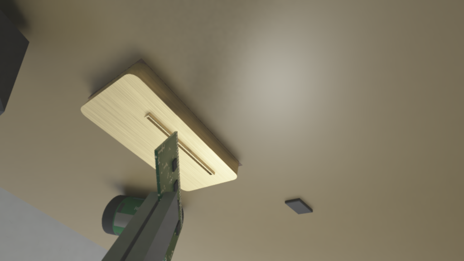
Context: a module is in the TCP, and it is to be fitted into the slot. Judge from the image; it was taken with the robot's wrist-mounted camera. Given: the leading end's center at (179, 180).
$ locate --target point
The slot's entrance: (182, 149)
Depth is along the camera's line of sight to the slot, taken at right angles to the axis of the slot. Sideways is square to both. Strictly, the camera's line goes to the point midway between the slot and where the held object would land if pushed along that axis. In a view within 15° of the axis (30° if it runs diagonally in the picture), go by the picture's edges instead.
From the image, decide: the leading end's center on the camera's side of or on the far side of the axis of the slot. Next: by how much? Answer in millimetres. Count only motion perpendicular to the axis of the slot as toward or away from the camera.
3.4 mm to the far side

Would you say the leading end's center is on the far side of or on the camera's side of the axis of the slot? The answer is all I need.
Far side

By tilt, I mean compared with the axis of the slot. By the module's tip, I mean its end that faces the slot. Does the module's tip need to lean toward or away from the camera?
It needs to lean toward the camera.

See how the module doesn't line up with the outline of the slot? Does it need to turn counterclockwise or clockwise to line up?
counterclockwise

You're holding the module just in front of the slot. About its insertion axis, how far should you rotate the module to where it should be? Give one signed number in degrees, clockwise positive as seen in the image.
-32°
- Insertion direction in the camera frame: [0.15, -0.70, 0.70]
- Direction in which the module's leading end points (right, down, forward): [0.00, -0.22, 0.98]
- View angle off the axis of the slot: 53°
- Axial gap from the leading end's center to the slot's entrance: 22.6 mm
